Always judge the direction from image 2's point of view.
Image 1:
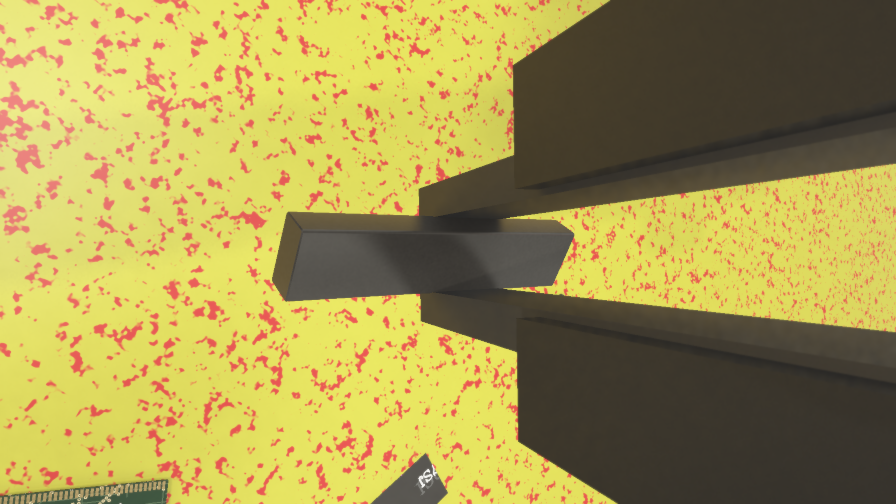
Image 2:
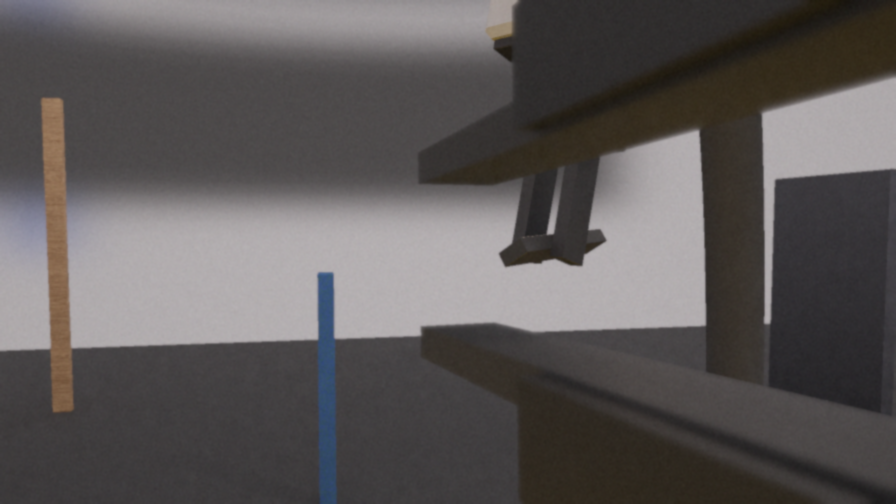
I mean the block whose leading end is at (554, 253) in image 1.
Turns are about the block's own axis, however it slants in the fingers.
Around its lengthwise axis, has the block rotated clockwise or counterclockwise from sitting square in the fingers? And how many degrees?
Counterclockwise, 31°

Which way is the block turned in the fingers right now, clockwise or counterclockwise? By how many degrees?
Counterclockwise, 31°
